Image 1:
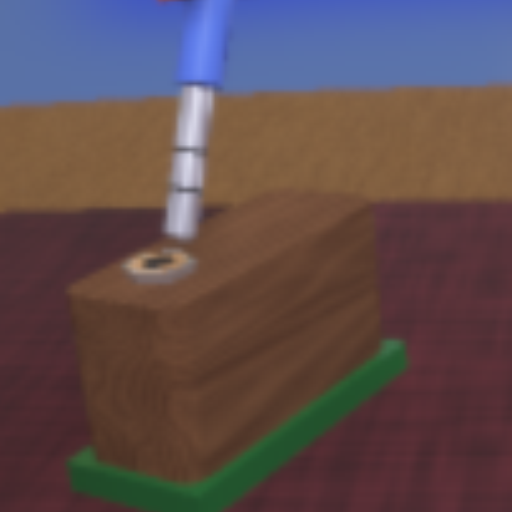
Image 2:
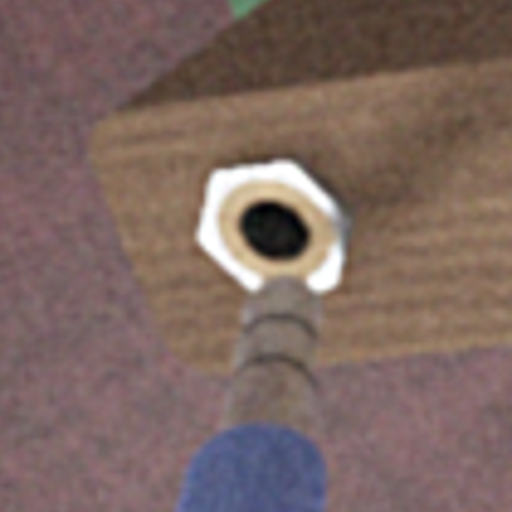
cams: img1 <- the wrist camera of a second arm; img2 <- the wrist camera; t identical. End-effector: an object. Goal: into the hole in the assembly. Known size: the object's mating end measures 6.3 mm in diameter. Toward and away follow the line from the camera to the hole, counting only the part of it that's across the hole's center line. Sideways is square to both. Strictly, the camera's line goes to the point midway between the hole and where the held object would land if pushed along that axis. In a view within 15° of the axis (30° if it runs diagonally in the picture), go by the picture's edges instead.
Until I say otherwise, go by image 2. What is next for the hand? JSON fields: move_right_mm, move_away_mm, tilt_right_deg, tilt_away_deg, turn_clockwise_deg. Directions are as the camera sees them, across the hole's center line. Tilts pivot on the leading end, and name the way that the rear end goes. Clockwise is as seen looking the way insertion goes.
{"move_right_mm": -4.8, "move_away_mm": -1.8, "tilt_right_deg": -12, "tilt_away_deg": 17, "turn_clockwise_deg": 0}
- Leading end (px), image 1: (180, 239)
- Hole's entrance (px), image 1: (158, 262)
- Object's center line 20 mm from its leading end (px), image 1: (192, 135)
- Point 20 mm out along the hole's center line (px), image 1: (146, 162)
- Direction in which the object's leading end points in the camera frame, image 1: [-0.11, 0.99, 0.02]
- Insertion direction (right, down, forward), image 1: [0.04, 0.94, 0.35]
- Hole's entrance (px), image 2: (274, 230)
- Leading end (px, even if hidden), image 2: (285, 301)
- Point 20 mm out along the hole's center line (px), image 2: (166, 348)
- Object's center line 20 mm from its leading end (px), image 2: (268, 411)
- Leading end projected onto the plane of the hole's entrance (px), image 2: (306, 275)
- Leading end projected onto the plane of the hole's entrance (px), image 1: (183, 262)
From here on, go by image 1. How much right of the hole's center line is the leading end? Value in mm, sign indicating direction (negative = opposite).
4.7
